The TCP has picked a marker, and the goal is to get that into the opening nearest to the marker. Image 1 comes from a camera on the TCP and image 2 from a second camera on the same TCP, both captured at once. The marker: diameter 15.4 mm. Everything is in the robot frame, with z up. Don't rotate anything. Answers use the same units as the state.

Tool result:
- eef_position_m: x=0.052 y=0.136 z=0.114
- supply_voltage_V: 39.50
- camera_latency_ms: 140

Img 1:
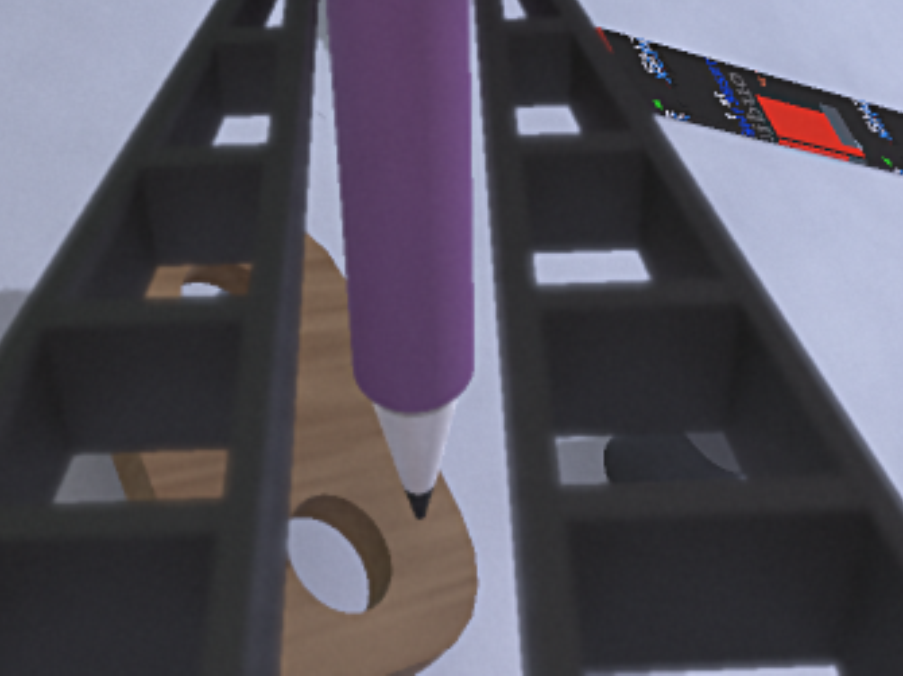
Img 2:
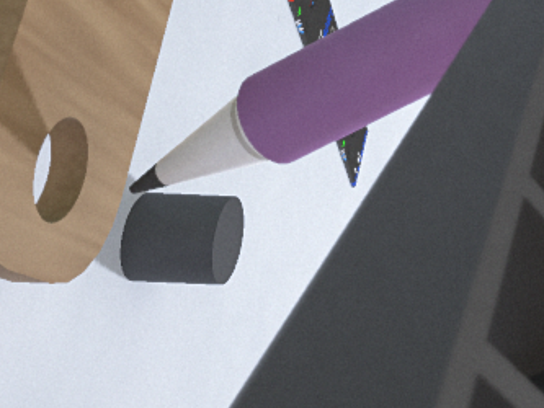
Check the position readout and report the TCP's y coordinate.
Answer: 0.136
